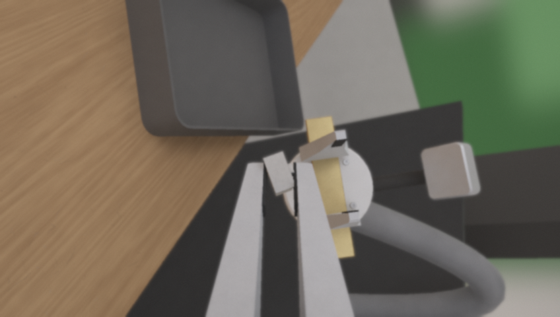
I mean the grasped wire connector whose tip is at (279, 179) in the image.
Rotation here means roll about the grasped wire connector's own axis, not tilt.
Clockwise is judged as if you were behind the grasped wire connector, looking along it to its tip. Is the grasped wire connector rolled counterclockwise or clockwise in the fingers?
Counterclockwise
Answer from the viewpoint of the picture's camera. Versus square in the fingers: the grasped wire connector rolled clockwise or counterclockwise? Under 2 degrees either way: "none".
Counterclockwise
